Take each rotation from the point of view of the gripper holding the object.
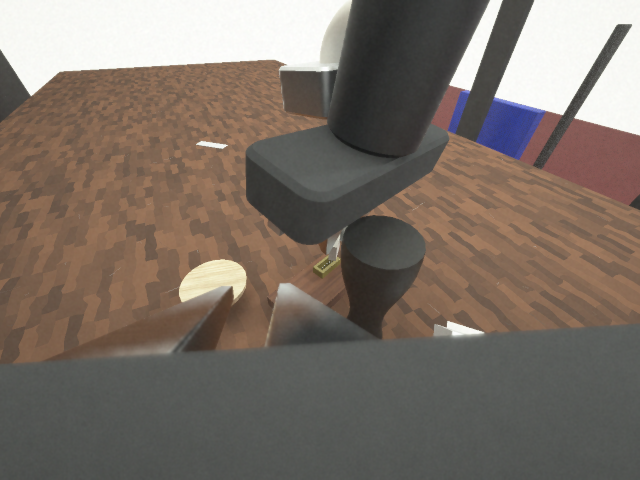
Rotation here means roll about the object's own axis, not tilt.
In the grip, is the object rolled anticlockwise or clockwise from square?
anticlockwise
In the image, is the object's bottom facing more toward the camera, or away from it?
away
